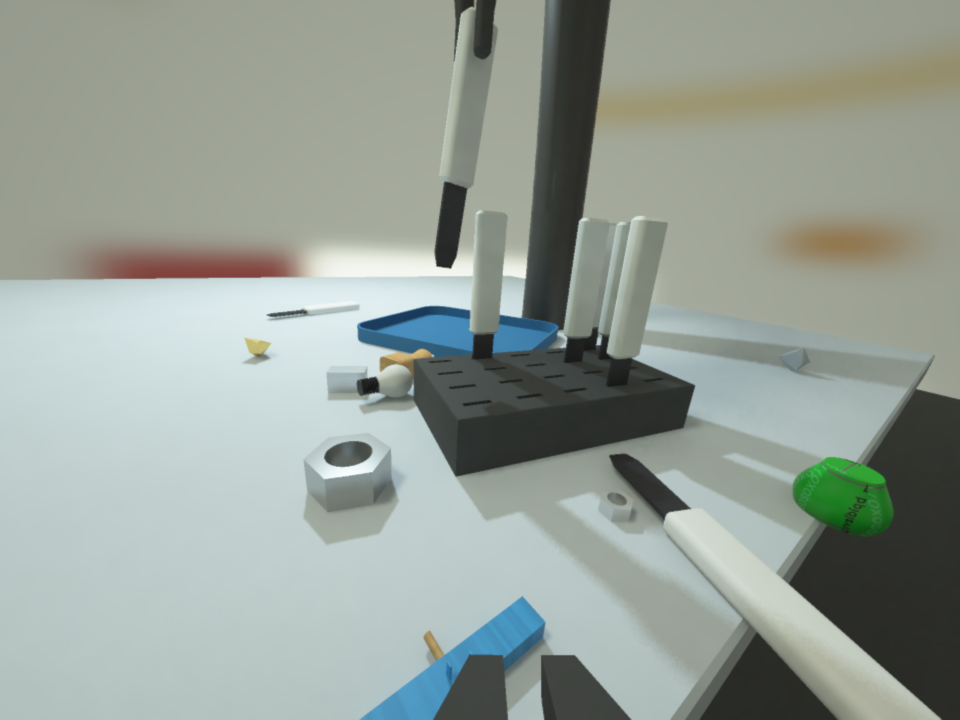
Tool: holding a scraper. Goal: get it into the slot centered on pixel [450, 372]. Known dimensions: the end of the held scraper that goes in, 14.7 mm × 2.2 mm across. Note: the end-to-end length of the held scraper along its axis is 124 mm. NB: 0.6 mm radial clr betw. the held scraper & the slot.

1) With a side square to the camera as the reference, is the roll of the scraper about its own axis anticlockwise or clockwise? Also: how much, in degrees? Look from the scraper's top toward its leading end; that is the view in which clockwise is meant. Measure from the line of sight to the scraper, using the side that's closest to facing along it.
33° anticlockwise

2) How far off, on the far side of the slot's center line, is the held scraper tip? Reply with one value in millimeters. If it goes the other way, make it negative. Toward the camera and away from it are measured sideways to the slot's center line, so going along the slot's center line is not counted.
12.6

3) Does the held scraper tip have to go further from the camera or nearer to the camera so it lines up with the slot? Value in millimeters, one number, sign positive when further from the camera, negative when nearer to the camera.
-12.6

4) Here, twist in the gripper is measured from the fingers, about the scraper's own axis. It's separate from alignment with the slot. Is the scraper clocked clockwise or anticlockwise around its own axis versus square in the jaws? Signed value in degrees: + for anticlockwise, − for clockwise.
0

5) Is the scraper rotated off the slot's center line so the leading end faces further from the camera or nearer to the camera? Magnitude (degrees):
2° nearer

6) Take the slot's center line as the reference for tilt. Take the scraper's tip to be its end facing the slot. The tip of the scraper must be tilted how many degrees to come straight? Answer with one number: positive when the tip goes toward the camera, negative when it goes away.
-2°

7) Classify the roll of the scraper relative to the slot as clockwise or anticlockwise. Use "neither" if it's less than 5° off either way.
Anticlockwise

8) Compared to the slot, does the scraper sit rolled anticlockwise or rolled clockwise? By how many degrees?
15° anticlockwise

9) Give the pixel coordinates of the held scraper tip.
(443, 267)

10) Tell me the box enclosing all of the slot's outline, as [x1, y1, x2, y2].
[437, 370, 463, 375]

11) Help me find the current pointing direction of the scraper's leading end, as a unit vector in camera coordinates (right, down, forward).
[-0.18, 0.95, 0.27]

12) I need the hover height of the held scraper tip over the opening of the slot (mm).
62.1

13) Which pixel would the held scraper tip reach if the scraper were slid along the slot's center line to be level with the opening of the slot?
(441, 365)

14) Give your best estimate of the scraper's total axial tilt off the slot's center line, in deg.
7
